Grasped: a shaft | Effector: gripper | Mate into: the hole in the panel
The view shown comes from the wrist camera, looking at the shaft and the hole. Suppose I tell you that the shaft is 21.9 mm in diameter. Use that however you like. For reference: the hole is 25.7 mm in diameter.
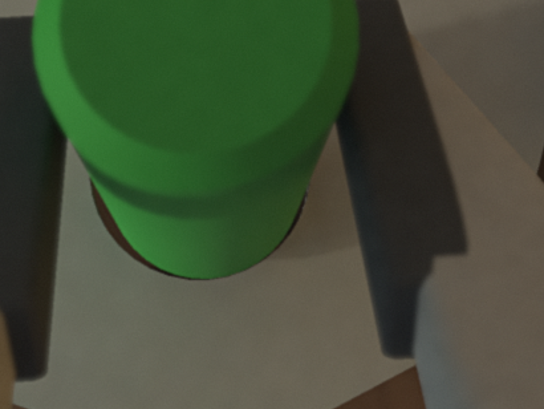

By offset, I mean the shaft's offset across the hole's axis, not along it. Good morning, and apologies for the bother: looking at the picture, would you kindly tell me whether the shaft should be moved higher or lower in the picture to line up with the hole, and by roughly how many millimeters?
Higher, by 2.0 mm
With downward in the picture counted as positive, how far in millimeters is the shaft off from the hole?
+2.0 mm
